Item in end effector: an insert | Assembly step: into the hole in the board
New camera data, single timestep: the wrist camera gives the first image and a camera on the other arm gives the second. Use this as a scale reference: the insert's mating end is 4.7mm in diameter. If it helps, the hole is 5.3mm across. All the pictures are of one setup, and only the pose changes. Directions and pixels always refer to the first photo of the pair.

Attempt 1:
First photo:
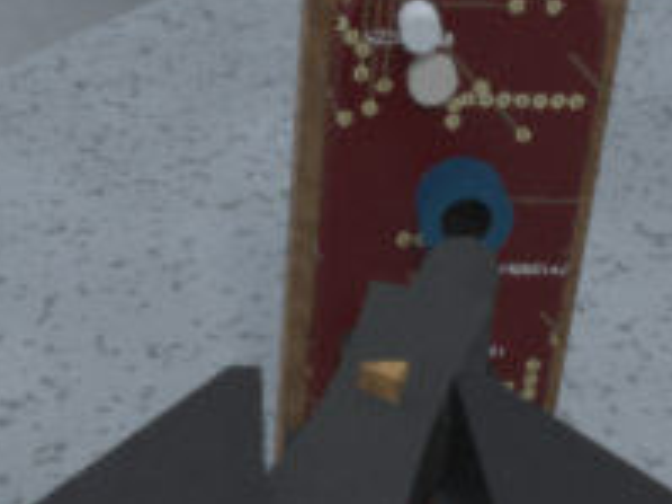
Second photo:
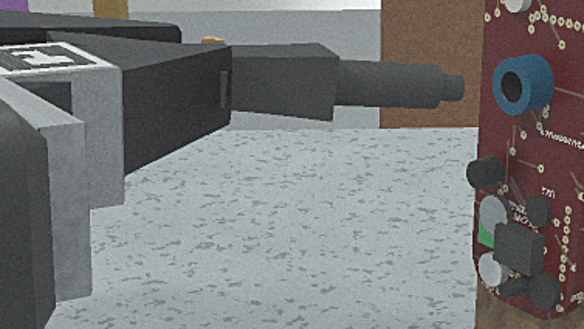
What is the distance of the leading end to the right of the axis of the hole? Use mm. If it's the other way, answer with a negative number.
-0.9

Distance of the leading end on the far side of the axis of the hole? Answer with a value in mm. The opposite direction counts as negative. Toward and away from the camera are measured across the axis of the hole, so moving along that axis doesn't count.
-1.9

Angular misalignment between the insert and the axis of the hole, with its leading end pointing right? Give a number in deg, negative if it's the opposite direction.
13
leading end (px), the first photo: (468, 258)

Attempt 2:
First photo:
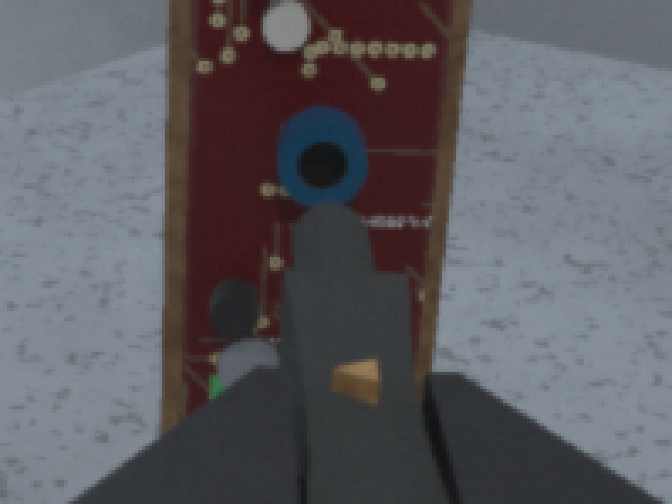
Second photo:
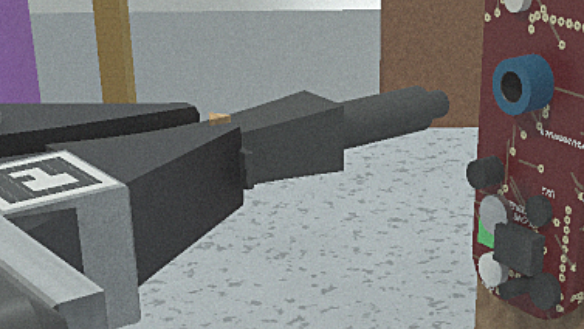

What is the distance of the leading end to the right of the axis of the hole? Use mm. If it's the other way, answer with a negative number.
-0.3

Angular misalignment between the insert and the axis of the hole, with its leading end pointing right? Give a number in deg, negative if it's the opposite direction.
0
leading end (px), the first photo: (327, 221)

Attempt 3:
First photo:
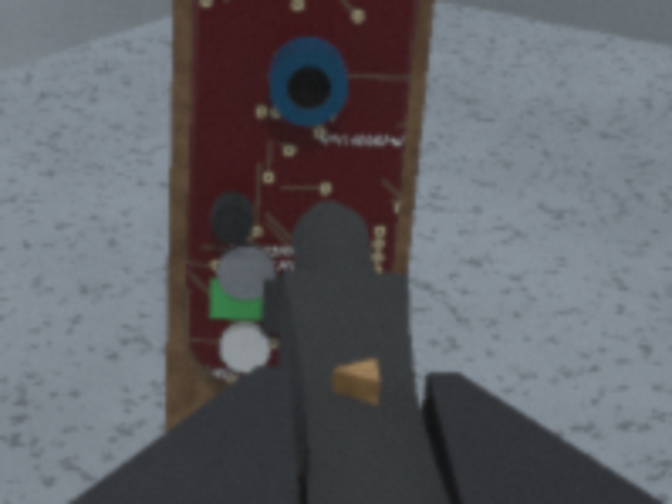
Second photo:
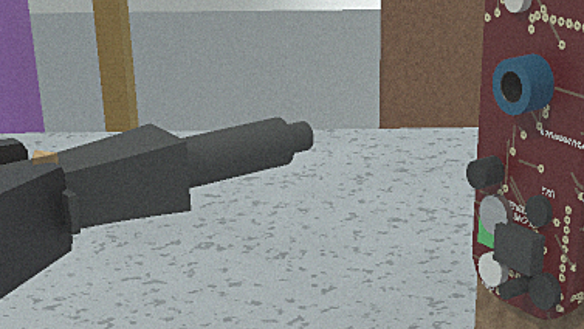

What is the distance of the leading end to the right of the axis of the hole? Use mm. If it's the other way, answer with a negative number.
0.1

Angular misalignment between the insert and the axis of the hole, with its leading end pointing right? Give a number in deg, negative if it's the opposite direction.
0
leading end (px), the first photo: (327, 222)

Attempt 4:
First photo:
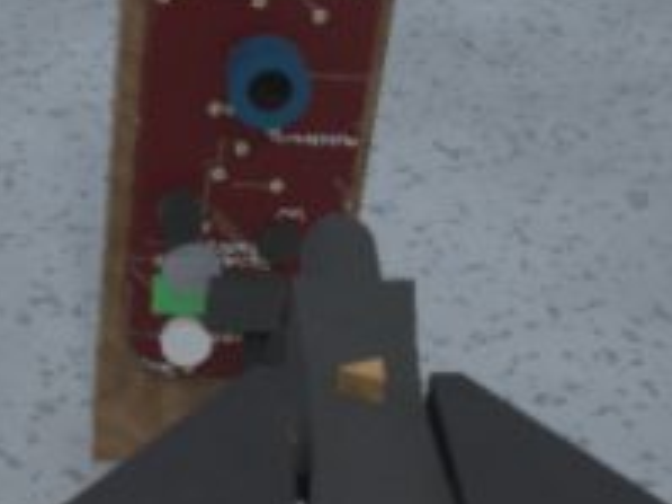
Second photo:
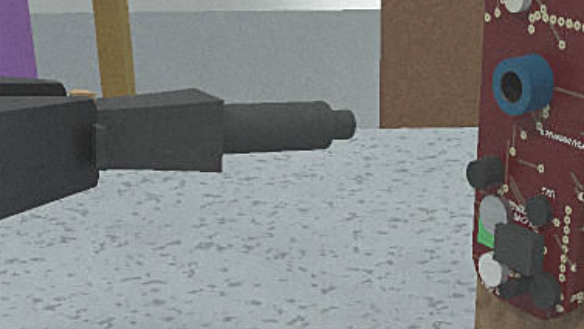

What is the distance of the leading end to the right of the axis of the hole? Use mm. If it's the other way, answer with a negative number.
2.4

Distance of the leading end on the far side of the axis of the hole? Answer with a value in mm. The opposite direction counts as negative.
-0.1

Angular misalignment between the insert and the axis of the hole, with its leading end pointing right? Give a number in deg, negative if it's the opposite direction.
4
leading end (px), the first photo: (336, 233)
